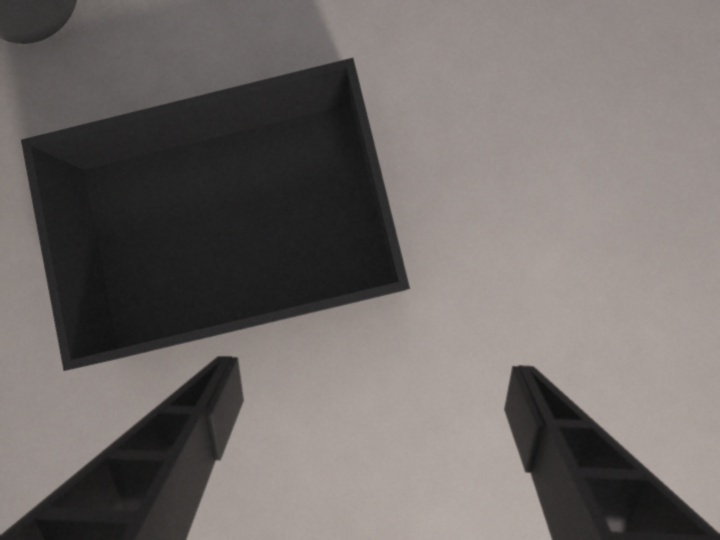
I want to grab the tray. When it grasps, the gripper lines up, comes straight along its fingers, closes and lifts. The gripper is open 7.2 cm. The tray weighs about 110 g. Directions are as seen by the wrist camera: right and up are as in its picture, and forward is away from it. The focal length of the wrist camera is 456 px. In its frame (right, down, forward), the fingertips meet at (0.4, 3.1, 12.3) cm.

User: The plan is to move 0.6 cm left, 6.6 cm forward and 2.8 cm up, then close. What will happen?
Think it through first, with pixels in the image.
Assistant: Open fingertips: (268, 274) and (441, 278)
Their height above the table: 4.8 cm
Way in: clear.
Between the pads: nothing. They close 0.5 cm short of it.
Answer: The fingers miss it, and close on air.

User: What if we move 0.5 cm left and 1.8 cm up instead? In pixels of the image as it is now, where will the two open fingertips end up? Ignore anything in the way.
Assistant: (221, 314) and (487, 322)

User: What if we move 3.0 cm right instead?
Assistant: (350, 378) and (619, 387)

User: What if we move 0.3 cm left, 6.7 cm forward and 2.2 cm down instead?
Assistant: (275, 394) and (448, 400)

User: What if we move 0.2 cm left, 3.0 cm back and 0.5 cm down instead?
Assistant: (195, 435) and (545, 448)
